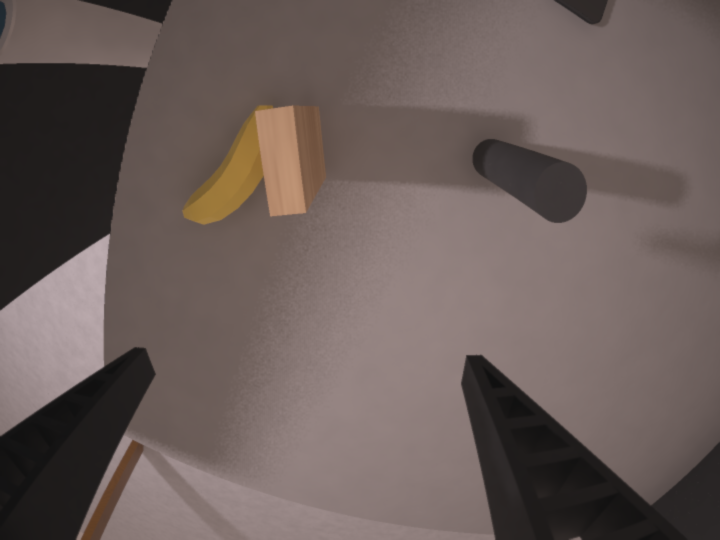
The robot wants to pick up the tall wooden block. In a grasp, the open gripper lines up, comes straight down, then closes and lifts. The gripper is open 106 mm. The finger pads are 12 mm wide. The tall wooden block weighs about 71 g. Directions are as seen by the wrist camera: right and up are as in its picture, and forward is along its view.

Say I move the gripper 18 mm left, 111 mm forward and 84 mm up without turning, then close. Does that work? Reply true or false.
true

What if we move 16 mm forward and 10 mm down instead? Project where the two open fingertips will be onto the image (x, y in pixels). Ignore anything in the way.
(173, 376) and (450, 384)

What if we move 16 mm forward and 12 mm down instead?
(173, 381) and (450, 390)
